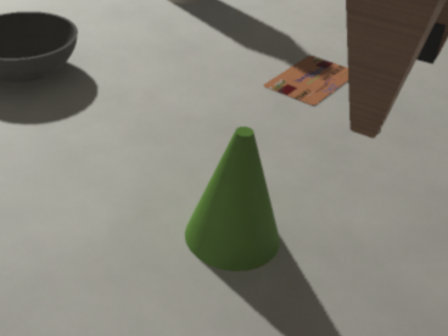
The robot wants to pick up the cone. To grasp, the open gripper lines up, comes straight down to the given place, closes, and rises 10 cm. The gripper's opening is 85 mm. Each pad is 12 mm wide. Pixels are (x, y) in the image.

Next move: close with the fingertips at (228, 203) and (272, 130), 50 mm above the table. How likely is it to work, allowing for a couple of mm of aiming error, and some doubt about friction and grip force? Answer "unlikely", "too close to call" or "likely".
likely
